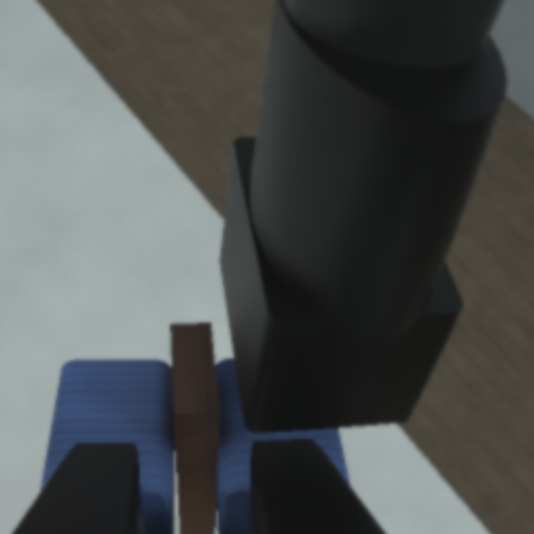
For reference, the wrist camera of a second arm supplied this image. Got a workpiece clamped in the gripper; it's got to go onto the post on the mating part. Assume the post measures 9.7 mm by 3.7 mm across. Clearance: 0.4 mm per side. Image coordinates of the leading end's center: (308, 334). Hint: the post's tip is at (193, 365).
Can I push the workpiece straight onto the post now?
No. Swing the workpiece's rear end 4.0° left, pivoting on its leading end. Shift the workpiece 0.95 cm left and 0.37 cm toward the camera. Then slide it straight on.
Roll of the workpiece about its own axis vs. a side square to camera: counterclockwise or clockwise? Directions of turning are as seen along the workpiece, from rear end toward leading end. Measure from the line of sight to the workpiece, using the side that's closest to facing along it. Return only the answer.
counterclockwise
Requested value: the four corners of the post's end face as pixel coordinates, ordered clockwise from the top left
(169, 323), (211, 322), (220, 411), (173, 414)
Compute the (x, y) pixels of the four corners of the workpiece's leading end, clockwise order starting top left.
(217, 255), (357, 253), (413, 424), (244, 436)
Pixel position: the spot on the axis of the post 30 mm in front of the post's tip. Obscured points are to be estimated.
(191, 33)
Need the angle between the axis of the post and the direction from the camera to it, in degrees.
38.6°
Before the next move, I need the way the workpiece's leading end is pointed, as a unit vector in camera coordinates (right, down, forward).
[-0.07, 0.76, 0.65]
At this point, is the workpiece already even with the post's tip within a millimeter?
yes
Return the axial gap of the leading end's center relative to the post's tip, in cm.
0.08 cm
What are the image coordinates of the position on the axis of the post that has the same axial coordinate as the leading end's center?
(193, 359)
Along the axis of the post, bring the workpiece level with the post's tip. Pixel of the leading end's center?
(307, 340)
